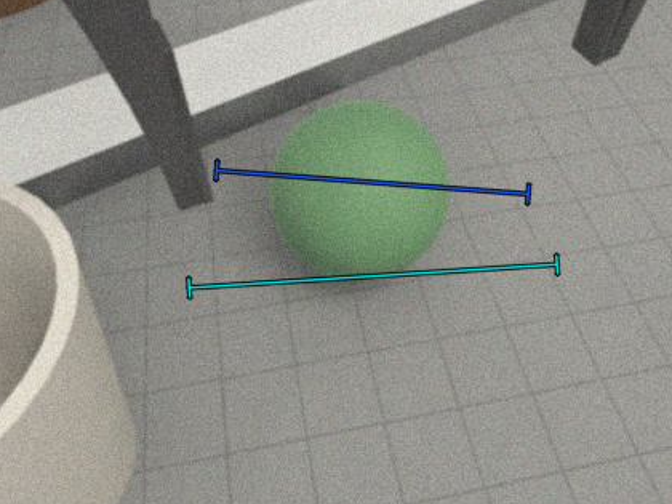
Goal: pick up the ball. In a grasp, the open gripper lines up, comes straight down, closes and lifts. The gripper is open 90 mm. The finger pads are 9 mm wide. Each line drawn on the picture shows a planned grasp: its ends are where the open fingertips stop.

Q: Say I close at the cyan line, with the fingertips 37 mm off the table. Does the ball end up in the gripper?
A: No
